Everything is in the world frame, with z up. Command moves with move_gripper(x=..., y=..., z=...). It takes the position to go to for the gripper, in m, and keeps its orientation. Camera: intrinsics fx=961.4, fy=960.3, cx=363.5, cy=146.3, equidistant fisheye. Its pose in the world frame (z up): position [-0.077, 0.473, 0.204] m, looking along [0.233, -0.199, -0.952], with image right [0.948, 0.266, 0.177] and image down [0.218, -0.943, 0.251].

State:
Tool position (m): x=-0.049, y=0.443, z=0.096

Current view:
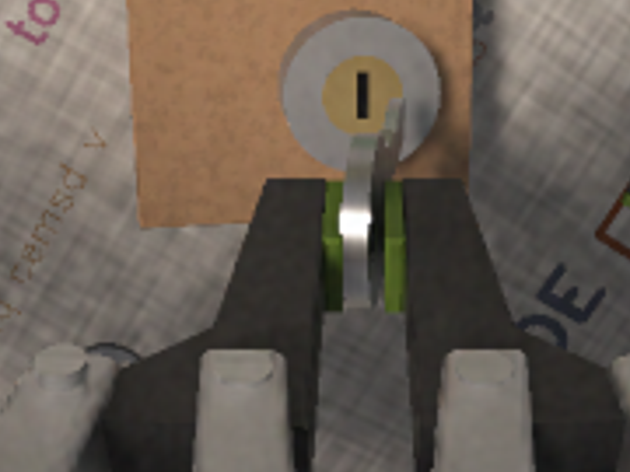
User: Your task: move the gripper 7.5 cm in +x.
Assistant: move_gripper(x=0.026, y=0.443, z=0.096)
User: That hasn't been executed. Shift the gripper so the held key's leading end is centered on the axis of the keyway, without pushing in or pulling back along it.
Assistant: move_gripper(x=-0.052, y=0.442, z=0.096)
